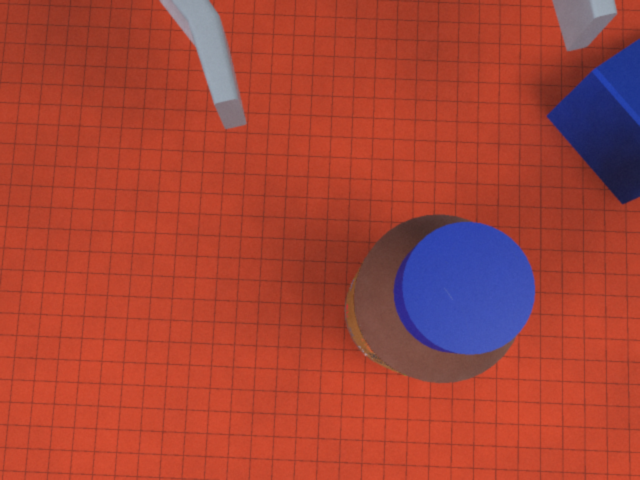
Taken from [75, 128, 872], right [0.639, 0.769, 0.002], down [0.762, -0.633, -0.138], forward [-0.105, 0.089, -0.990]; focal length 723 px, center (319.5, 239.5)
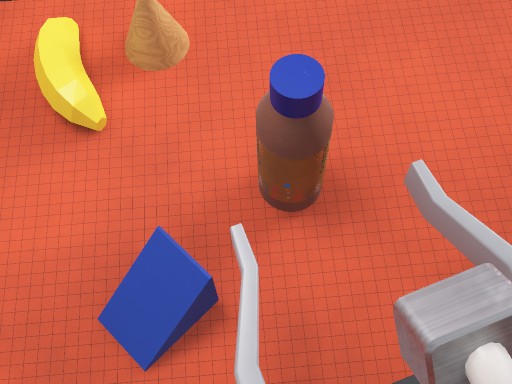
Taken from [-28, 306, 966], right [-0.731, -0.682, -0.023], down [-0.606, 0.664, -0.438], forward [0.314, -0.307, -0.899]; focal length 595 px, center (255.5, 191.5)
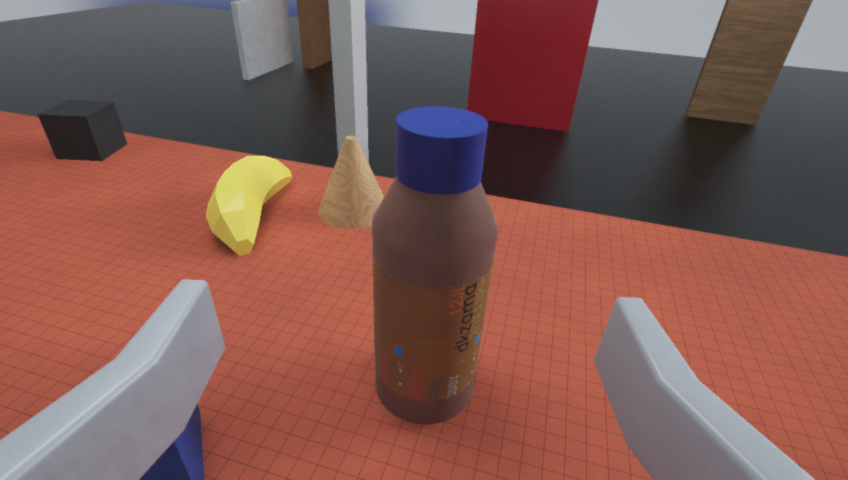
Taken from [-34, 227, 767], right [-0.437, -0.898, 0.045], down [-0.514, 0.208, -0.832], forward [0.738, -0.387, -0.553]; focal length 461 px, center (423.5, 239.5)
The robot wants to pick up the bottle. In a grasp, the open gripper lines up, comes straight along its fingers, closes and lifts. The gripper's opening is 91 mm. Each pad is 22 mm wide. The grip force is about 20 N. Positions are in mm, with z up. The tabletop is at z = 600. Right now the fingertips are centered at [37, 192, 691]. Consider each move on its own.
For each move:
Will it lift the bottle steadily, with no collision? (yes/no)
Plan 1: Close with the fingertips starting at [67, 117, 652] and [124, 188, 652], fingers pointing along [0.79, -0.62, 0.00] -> no
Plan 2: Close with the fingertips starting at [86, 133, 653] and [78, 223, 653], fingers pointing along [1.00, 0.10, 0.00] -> yes
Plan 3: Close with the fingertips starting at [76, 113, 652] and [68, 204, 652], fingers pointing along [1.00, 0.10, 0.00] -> no
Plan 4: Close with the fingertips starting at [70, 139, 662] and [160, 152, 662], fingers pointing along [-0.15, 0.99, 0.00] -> no
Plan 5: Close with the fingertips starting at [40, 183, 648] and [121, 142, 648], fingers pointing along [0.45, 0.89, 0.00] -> yes
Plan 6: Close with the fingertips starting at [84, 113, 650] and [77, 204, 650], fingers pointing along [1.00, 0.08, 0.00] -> yes
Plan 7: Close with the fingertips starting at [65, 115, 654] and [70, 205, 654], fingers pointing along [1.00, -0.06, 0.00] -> no
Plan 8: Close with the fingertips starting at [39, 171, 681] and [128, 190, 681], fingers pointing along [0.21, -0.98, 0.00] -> no
